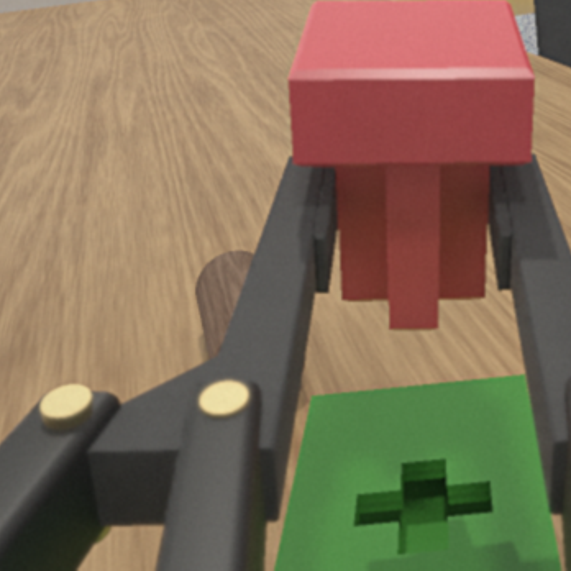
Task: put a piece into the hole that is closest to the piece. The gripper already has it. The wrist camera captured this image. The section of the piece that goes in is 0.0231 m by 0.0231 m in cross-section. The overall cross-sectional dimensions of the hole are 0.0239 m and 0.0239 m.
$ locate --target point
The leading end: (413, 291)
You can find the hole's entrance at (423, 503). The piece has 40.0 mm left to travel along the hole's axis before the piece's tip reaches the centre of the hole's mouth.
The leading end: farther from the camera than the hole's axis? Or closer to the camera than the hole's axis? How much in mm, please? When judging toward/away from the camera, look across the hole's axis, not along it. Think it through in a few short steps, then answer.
Leading end at (413, 291), hole at (423, 503)
Gap along the axis ≈ 40.0 mm
Pushed straight in, it lands at (437, 502)
Its miss has a component of 1.7 px closer to the camera
Scale that way ≈ 3.79 px/mm
Offset = 1.7 / 3.79 = 0.4 mm
=> Closer, 0.4 mm

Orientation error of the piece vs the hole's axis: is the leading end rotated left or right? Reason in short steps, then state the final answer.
Leading end at (413, 291)
30 mm back along its center line: (412, 125)
If it were straight, that would be at (393, 115)
The difference has a component of 17.3 px right
At about 6.48 px/mm, that's 17.3 / 6.48 = 2.7 mm
Its tail end leans asin(2.7 / 30) = 5° that way, so its leading end points left
=> Left

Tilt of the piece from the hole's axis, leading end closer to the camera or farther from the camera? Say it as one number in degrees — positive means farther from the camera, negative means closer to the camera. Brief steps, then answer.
If it were straight, the piece would be seen about 65° from end-on
It's seen about 55° from end-on
Its tail end leans 65 - 55 = 10° closer to the camera, so its leading end points farther from the camera
=> 10
